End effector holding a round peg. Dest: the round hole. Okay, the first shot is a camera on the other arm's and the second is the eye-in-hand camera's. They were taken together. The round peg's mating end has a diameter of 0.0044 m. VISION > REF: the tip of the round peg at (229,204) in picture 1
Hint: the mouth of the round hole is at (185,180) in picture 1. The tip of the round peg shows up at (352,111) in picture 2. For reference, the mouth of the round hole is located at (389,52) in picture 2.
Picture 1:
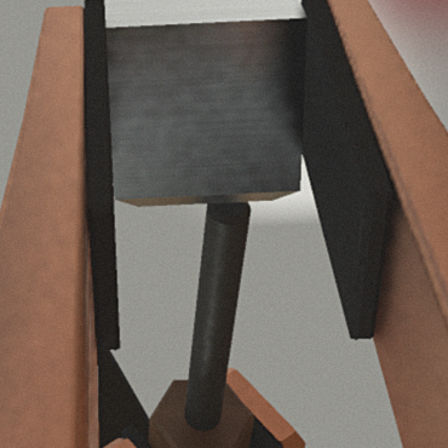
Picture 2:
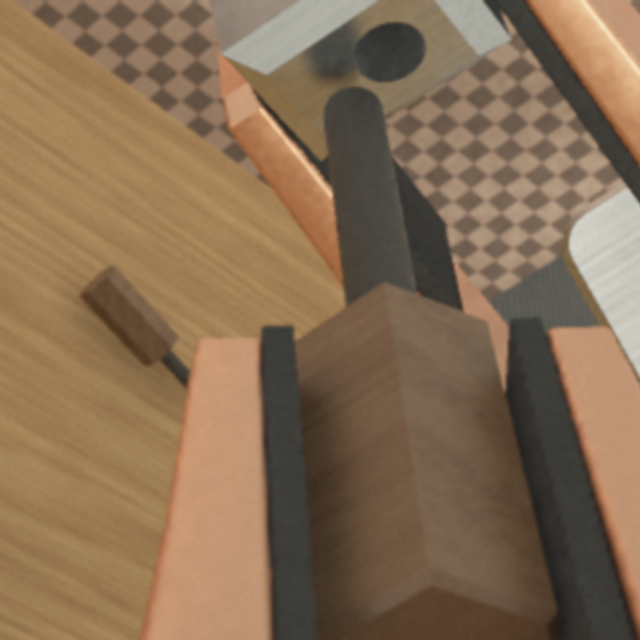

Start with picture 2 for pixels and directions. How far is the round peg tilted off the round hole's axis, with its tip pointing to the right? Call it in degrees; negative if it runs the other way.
3

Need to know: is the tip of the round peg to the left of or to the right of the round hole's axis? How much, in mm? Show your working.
Tip at (352,111), round hole at (389,52)
Gap along the axis ≈ 2.5 mm
Pushed straight in, it lands at (346,89)
Its miss has a component of 52.0 px to the left
Scale that way ≈ 13.89 px/mm
Offset = 52.0 / 13.89 = 3.7 mm
Answer: 3.7 mm left

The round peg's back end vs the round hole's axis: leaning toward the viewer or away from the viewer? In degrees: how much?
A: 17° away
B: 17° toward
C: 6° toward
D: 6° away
B

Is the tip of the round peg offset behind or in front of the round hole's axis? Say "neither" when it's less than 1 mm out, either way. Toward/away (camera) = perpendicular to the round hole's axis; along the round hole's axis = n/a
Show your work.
Picture 2: tip at (352,111), round hole at (389,52)
Picture 1: tip at (229,204), round hole at (185,180)
Let g be the gap along the axis, d the offset away from picture 2's camera, and s the offset to the right in picture 2
s ≈ -3.7 mm
In picture 2 it looks 3.1 mm out along the axis: 0.63 g + 0.78 d + 0.02 s = 3.1
In picture 1 it looks 2.4 mm out along the axis: 0.87 g + 0.45 d + 0.19 s = 2.4
Solving: g = 2.5 mm, d = 2.0 mm
Answer: behind
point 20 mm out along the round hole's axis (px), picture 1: (188,345)
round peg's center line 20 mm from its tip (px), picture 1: (213,328)
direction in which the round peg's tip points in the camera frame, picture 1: [0.01, -0.72, -0.69]
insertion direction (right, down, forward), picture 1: [-0.05, -0.89, -0.46]
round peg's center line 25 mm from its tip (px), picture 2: (377,275)
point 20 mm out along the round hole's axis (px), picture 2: (447,238)
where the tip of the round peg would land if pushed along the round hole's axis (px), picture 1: (229,182)

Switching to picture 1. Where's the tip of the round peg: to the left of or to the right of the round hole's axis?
right

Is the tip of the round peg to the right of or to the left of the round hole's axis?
right

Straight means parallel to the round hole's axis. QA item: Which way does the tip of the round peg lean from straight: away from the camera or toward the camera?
The tip leans 16° toward the camera.

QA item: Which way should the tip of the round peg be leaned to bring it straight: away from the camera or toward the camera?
The tip should be leaned 16° away from the camera.
